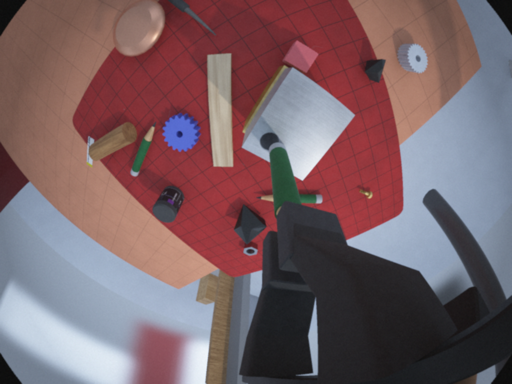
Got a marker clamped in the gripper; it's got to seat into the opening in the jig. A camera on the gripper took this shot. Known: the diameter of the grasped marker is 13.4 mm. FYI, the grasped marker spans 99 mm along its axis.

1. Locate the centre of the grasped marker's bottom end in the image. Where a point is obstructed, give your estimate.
(277, 150)
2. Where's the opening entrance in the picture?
(269, 141)
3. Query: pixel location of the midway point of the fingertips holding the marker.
(298, 229)
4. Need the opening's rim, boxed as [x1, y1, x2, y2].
[260, 132, 279, 150]
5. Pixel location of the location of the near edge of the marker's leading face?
(276, 143)
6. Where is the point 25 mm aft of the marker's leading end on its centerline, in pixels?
(280, 165)
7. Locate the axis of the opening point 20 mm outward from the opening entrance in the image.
(271, 152)
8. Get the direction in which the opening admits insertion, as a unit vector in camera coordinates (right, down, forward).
[0.02, -0.61, 0.80]
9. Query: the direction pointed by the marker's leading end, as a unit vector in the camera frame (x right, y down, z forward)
[0.02, -0.61, 0.80]
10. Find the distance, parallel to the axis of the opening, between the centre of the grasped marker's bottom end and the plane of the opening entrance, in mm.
0.2 mm
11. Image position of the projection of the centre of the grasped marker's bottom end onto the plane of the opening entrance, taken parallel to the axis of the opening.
(277, 149)
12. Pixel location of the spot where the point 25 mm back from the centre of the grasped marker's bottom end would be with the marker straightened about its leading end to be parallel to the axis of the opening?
(280, 165)
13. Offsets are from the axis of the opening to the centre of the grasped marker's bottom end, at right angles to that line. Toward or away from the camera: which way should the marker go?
Toward the camera
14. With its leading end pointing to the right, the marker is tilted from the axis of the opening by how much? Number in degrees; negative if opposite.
0.0
